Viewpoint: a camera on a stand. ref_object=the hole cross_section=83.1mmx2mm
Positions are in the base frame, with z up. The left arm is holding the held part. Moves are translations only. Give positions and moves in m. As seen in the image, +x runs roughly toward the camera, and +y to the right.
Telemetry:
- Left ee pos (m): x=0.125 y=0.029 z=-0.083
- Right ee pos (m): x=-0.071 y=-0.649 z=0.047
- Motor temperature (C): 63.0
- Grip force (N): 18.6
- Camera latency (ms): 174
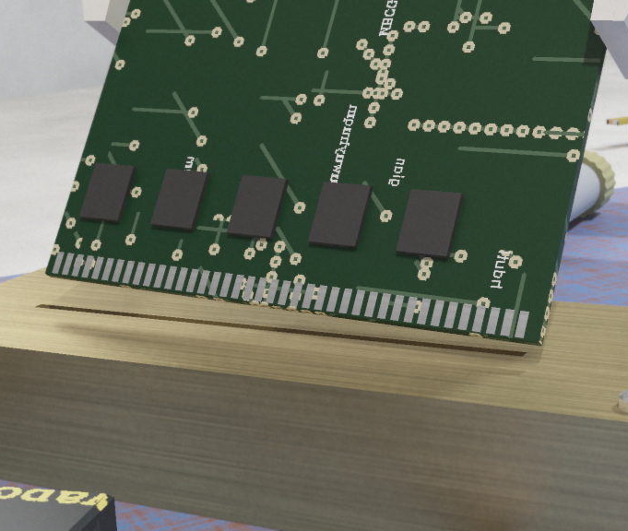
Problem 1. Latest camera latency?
174 ms

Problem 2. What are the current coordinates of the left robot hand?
x=0.125 y=0.029 z=-0.083

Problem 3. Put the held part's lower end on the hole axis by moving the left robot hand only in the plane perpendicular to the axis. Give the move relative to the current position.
x=-0.005 y=-0.003 z=0.000

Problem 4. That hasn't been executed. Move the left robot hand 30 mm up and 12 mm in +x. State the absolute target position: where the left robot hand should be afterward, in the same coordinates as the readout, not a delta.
x=0.137 y=0.029 z=-0.053
